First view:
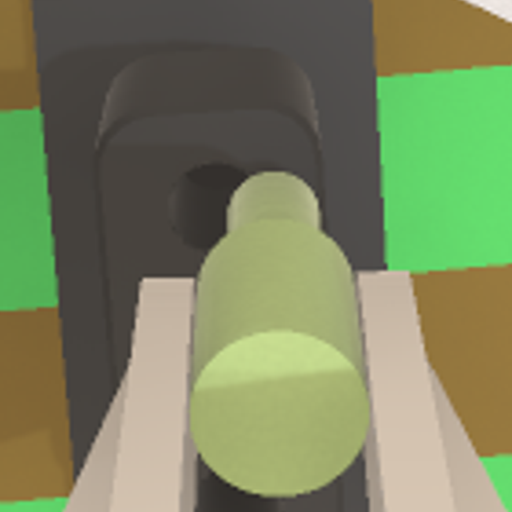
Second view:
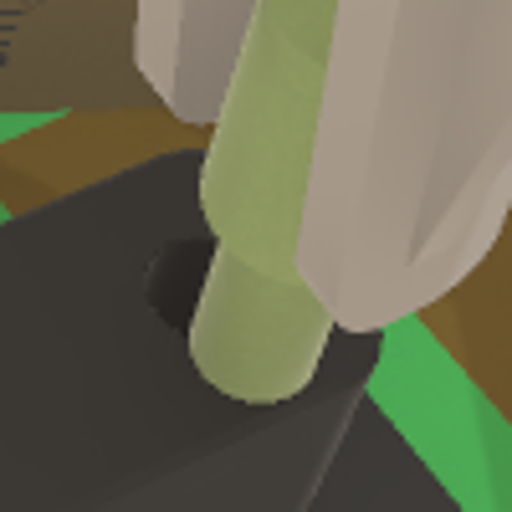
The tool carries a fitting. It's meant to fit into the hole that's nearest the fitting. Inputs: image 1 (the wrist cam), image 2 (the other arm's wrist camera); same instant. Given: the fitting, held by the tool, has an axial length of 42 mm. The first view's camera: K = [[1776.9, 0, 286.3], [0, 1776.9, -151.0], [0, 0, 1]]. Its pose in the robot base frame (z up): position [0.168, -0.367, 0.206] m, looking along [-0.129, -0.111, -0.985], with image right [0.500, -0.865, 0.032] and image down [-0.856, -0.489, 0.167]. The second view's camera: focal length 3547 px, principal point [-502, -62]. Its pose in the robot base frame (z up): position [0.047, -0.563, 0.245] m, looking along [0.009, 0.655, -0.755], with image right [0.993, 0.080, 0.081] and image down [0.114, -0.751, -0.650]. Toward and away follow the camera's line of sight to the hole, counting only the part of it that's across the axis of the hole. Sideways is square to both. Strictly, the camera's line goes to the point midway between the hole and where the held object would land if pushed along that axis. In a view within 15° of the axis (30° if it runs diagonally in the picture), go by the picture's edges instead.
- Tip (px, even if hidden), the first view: [273, 212]
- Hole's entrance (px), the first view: [216, 208]
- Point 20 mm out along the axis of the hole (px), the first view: [214, 284]
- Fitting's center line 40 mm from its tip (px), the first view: [279, 401]
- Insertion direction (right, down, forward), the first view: [-0.03, -0.17, 0.99]
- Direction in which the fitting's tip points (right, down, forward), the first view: [-0.02, -0.20, 0.98]
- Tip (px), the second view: [251, 351]
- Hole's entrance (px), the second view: [210, 290]
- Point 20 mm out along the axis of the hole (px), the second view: [274, 132]
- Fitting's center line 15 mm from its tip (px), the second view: [293, 235]
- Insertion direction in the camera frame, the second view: [-0.08, 0.65, 0.76]
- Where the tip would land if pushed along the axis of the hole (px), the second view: [250, 353]
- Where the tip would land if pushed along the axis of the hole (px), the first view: [273, 211]
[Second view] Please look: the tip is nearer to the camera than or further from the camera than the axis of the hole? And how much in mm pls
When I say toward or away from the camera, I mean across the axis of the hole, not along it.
Nearer, 4.2 mm
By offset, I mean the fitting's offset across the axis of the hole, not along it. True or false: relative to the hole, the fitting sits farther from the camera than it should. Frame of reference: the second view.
False
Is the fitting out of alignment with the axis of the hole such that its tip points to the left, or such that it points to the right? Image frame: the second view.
Right
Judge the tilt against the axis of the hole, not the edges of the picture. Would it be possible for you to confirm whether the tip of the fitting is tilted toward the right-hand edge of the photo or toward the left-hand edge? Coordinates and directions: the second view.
It is tilted toward the right-hand edge.
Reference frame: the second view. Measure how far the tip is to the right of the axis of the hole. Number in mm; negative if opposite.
4.6
